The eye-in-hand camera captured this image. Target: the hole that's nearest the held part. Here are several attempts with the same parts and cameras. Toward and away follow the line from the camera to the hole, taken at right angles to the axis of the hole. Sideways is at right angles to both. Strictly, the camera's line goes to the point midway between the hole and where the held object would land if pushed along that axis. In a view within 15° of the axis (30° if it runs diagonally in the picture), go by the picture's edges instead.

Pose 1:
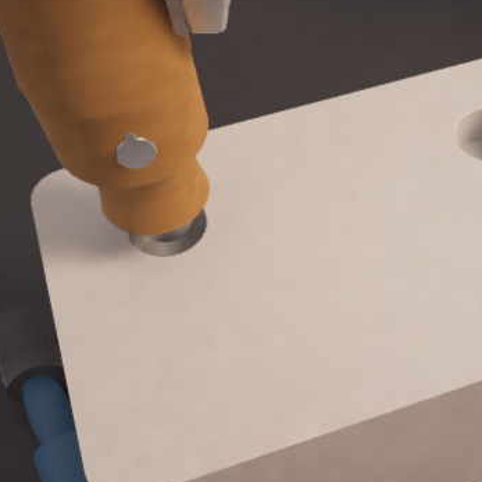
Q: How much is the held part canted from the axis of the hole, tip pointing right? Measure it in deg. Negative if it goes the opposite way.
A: 0.0
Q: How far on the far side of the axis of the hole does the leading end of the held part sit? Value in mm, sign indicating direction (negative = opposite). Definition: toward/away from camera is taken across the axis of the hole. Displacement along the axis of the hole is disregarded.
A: 0.0
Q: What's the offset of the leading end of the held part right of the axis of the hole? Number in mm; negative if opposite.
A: 0.0

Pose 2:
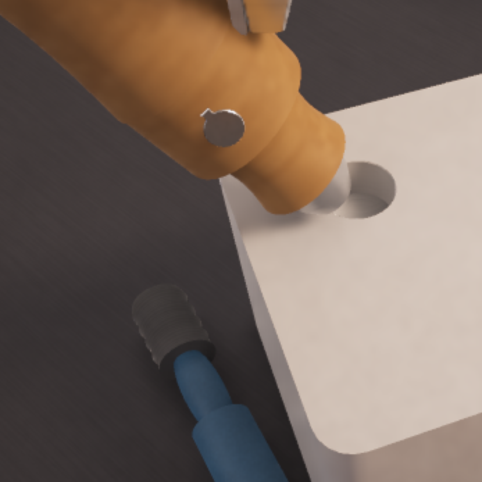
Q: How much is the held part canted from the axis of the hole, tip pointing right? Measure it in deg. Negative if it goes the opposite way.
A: 34.6
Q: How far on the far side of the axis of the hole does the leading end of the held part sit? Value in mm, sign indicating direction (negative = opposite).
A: -3.8
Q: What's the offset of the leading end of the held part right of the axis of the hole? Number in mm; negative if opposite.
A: -3.8

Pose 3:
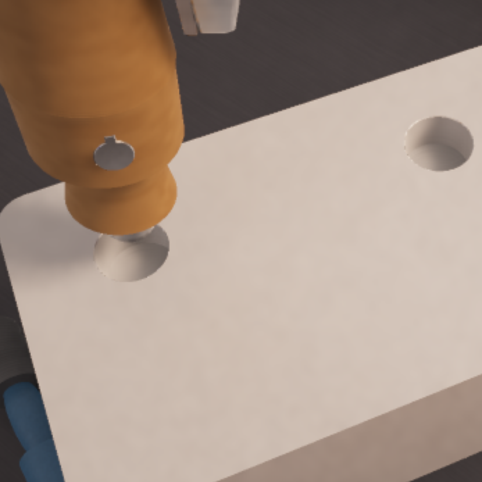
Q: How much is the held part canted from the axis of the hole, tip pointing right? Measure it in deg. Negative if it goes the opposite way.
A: -8.4
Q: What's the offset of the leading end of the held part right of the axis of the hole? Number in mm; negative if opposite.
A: 1.6

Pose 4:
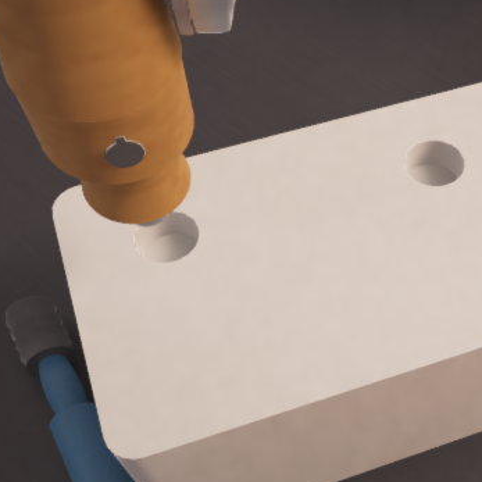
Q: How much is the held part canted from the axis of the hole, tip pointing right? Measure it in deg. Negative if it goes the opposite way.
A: -1.1
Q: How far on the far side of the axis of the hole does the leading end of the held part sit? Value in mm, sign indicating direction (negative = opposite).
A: -11.6

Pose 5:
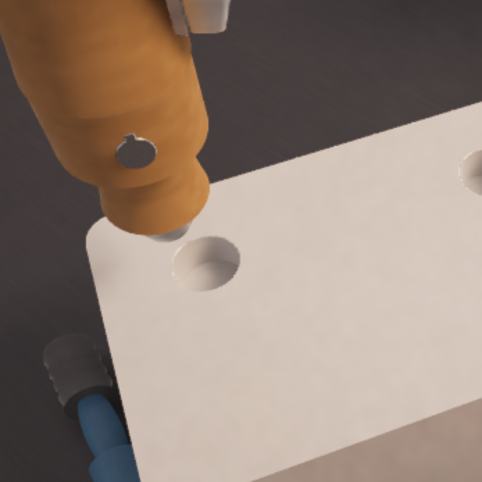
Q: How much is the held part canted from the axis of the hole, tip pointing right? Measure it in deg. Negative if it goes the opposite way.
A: -2.0
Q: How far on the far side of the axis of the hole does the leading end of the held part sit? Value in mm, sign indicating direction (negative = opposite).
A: -3.4
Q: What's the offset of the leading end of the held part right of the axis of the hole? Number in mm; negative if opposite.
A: -3.4

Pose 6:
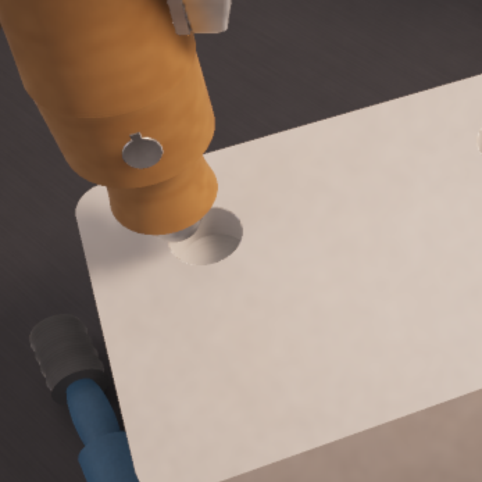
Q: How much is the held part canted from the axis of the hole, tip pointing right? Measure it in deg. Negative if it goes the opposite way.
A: 0.0
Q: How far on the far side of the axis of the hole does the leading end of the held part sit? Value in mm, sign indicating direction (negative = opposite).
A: -1.2
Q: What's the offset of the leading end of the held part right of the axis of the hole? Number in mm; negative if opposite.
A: -3.7

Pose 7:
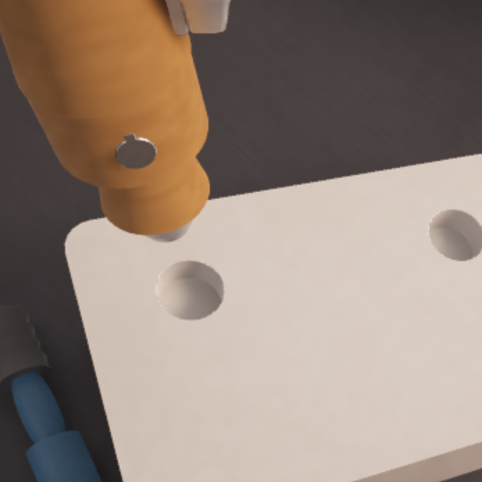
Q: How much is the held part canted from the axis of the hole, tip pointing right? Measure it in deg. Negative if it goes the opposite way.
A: 12.5
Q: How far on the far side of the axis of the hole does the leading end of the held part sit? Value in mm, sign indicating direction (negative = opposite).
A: 0.4
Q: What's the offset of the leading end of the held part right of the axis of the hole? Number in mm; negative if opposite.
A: -3.6
